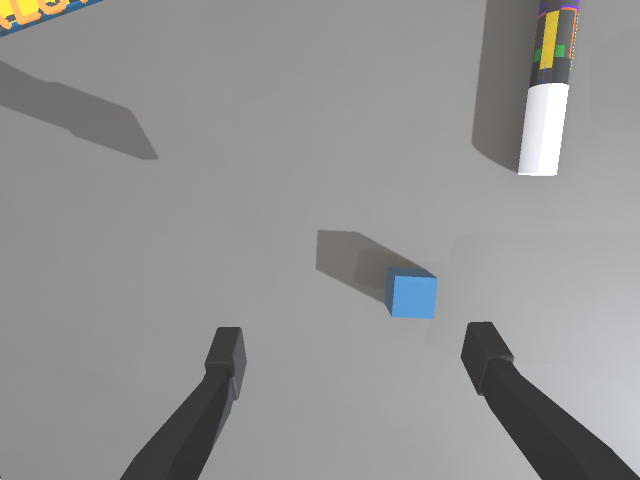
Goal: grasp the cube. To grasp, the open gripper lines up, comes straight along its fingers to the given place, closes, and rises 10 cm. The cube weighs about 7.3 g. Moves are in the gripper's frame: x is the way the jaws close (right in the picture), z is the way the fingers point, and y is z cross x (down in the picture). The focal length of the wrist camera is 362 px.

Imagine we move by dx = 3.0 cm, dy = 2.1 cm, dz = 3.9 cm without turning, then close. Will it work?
No

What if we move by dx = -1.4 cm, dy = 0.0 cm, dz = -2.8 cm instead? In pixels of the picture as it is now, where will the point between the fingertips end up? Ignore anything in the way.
[309, 419]

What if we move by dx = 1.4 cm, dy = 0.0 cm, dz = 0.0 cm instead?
[396, 341]

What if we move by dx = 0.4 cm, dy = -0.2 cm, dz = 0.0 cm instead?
[365, 338]

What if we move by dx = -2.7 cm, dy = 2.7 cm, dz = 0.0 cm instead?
[280, 400]

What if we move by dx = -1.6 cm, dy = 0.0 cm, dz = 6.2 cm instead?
[309, 251]

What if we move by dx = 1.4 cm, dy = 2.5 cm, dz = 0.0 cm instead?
[391, 394]

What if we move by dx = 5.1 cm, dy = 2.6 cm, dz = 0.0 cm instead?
[490, 393]

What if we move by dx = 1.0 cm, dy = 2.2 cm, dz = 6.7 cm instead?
[360, 282]
